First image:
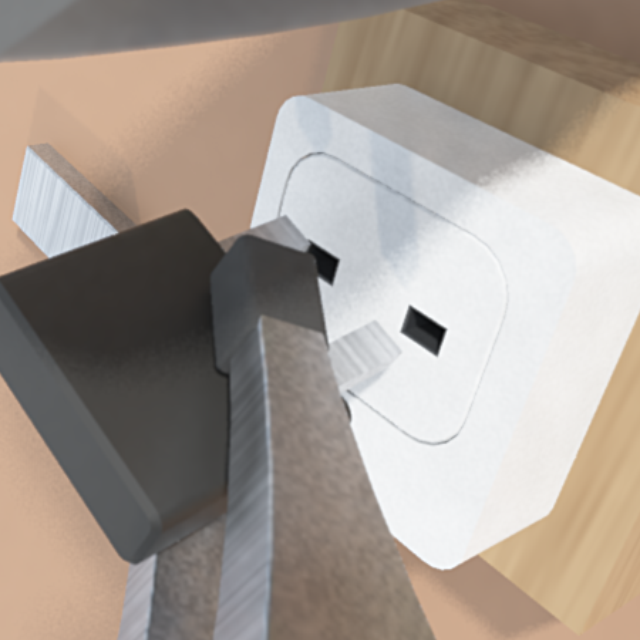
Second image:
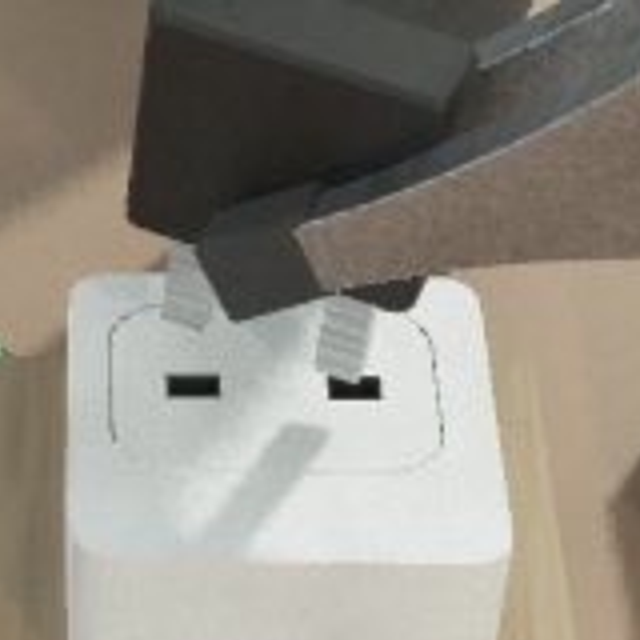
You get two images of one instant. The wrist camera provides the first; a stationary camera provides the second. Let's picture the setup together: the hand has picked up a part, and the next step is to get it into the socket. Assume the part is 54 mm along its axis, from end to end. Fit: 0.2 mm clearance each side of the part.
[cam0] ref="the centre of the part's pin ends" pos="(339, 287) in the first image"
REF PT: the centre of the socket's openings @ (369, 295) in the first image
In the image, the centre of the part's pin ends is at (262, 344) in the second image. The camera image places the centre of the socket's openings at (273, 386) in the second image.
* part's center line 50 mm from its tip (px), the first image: (83, 407)
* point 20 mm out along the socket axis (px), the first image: (280, 321)
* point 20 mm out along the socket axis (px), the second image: (284, 267)
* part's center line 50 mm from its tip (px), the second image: (310, 54)
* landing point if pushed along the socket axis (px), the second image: (259, 378)
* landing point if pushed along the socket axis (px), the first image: (363, 280)
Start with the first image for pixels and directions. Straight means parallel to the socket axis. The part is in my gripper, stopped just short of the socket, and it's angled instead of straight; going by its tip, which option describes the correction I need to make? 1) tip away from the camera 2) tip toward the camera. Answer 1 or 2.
1
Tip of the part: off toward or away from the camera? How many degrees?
Toward, 3°
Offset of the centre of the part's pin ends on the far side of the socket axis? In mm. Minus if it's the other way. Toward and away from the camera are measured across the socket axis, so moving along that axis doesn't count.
0.2
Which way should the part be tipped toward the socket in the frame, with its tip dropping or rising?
dropping
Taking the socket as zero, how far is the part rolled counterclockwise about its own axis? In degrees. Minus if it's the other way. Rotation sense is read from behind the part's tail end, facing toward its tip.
-22
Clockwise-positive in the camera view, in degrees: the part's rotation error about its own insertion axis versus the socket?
22°
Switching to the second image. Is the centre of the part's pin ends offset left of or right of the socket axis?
left
